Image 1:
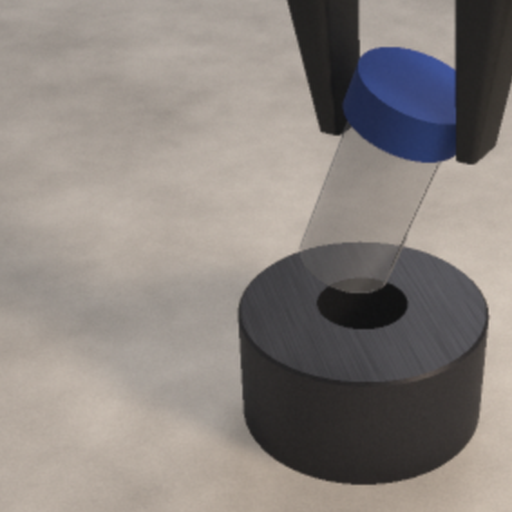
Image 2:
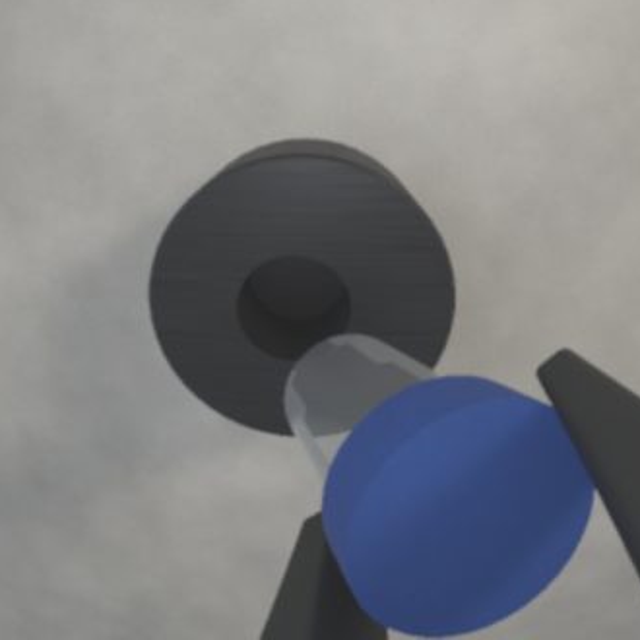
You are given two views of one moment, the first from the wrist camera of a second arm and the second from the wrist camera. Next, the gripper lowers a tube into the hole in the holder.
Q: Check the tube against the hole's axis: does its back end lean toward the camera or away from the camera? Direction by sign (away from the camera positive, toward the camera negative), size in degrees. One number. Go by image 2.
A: -14.9

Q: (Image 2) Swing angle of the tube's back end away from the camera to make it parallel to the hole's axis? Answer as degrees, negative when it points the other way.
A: 14.9

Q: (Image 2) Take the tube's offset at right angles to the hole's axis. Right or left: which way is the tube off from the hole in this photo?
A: It's off to the right.

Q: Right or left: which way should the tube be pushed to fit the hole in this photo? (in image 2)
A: It should be pushed to the left.

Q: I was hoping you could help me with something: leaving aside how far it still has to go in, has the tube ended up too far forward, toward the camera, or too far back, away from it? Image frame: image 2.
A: back

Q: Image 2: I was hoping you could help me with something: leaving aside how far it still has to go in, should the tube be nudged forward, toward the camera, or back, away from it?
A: forward

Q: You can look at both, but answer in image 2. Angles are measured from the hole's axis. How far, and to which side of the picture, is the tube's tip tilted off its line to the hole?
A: 12.1° to the left

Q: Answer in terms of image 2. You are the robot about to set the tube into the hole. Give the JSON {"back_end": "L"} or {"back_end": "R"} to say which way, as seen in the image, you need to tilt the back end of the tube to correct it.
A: {"back_end": "L"}
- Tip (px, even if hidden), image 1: (343, 262)
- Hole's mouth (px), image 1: (362, 302)
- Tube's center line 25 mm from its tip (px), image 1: (373, 192)
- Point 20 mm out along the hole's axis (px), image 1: (363, 245)
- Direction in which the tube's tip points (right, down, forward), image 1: [-0.30, 0.69, 0.66]
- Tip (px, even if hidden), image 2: (347, 395)
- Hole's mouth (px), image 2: (293, 310)
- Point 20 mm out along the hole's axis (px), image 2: (289, 347)
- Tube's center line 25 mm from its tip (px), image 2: (386, 435)
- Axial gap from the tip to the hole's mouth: 23 mm
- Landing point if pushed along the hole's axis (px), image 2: (343, 346)
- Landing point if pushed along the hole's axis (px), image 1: (343, 330)

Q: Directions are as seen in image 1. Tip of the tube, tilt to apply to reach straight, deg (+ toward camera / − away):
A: 7.5°

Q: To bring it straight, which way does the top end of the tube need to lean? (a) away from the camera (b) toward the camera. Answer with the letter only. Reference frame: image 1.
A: a

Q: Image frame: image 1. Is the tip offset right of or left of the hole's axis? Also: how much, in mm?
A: Left, 5 mm
